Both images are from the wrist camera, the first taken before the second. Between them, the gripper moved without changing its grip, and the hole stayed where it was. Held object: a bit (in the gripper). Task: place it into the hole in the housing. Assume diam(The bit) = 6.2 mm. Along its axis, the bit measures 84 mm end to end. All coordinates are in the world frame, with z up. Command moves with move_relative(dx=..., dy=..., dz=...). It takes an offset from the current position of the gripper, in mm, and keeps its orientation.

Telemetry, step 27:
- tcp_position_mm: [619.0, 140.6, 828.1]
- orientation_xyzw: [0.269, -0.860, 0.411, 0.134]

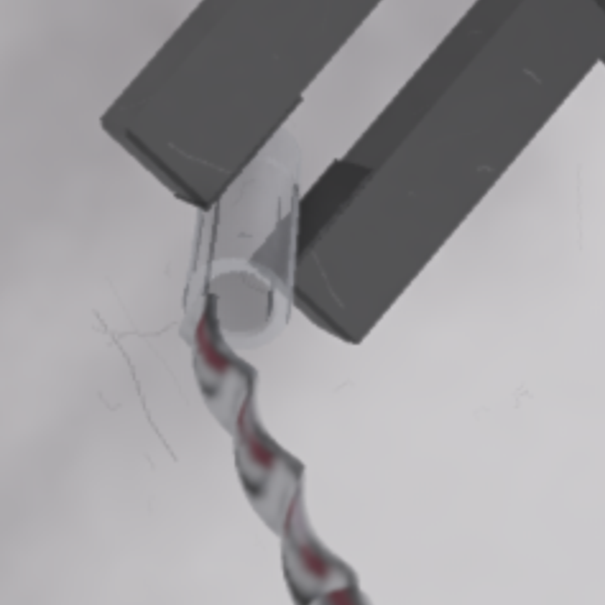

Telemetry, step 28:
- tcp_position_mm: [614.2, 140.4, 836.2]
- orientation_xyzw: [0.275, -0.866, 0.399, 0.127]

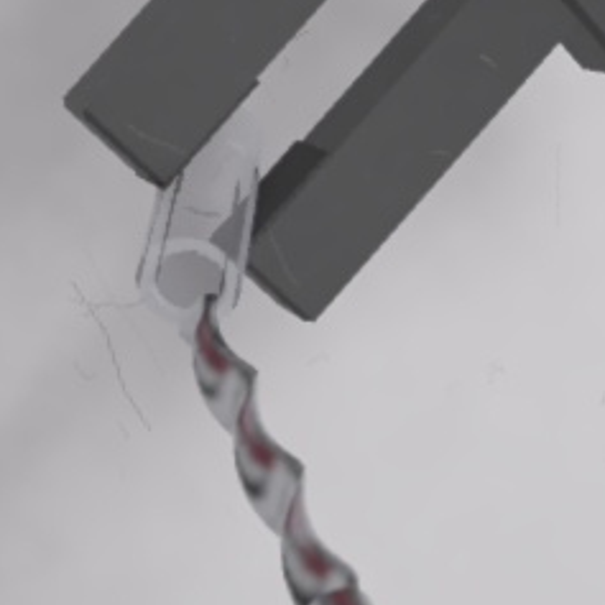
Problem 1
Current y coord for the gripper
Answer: 140.4 mm
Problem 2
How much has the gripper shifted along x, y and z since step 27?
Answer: [-4.8, -0.2, 8.1]
